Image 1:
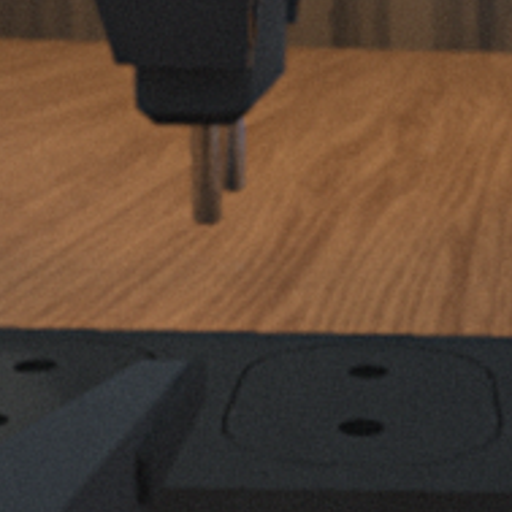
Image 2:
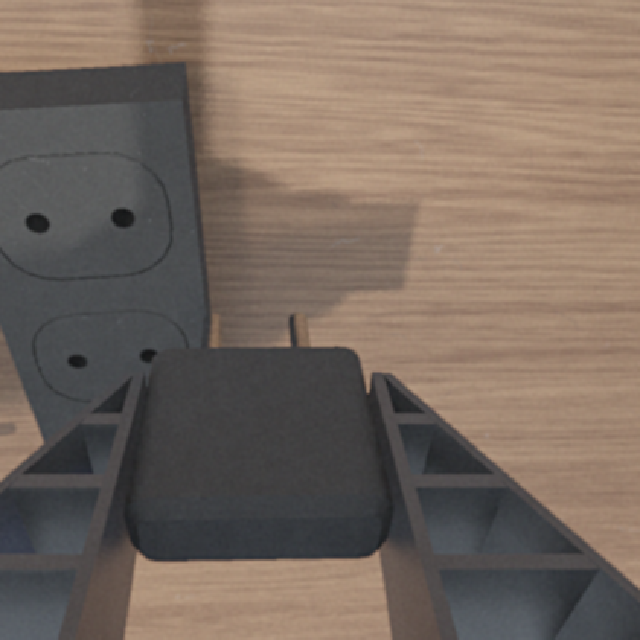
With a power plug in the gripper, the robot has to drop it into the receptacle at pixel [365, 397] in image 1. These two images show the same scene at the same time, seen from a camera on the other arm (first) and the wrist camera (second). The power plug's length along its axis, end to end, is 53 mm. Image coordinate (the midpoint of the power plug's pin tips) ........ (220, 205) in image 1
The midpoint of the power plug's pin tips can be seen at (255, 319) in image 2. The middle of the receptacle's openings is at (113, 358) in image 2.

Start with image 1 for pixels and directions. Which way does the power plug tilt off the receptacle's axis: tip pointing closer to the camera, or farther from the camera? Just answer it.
farther
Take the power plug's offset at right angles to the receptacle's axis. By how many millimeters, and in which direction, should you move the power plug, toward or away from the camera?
40.0 mm toward the camera
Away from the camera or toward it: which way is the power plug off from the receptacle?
away
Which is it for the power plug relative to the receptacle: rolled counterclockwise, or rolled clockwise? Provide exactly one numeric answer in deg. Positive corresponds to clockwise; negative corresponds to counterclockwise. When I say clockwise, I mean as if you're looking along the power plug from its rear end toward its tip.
1.9
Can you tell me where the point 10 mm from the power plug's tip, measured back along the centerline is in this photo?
(218, 140)
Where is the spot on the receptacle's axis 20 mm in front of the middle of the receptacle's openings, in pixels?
(368, 237)
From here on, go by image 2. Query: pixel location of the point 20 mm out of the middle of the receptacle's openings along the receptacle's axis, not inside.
(103, 417)
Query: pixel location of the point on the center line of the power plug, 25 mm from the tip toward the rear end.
(256, 403)
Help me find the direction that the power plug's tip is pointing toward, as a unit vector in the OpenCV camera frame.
[-0.02, -0.57, 0.82]
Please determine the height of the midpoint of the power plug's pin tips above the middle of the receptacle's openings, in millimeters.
15.6
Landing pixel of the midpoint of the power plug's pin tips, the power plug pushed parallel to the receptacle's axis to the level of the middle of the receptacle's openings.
(251, 278)
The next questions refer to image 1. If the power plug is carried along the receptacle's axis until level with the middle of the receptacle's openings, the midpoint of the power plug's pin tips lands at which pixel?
(220, 306)
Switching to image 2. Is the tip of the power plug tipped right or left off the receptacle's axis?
right
